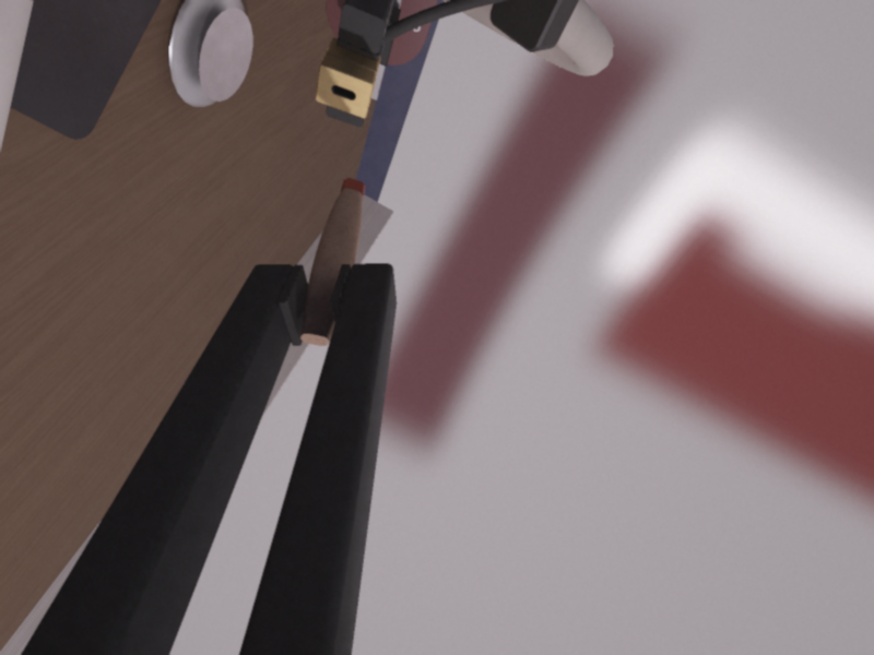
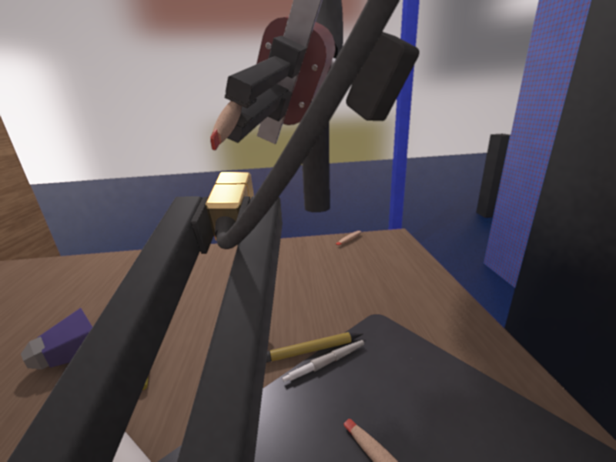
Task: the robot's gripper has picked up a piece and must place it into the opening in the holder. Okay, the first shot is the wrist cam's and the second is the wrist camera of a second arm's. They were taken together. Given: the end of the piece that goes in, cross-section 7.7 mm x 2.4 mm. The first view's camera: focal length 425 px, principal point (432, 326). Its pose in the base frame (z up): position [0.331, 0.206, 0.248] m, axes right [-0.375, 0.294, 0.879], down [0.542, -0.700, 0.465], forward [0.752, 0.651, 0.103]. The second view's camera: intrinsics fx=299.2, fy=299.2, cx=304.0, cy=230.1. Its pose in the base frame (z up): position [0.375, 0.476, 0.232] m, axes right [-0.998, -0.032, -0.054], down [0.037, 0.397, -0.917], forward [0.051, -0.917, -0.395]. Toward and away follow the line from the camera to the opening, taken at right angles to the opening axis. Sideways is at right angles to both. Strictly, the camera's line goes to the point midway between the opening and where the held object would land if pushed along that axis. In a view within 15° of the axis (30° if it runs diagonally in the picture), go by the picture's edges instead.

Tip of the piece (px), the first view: (354, 181)
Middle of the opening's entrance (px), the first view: (343, 92)
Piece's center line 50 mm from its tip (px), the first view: (327, 289)
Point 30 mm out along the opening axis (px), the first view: (327, 139)
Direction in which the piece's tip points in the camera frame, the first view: [0.04, -0.80, 0.60]
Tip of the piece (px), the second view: (212, 144)
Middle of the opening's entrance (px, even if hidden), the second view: (238, 191)
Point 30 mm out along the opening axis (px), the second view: (249, 160)
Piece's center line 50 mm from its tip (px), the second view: (233, 110)
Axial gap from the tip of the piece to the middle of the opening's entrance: 25 mm
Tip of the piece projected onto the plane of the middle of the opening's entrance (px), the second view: (197, 169)
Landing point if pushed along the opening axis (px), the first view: (364, 142)
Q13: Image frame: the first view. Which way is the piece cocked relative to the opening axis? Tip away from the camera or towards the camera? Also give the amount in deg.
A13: 0 degrees
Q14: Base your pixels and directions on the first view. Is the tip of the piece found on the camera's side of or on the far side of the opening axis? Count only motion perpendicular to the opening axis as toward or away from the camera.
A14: Far side
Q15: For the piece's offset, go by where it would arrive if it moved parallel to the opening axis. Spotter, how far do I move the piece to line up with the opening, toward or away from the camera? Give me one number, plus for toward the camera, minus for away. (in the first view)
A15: +15 mm
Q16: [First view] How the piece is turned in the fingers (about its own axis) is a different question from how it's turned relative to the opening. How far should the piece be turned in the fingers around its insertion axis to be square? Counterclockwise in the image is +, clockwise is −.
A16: 19°
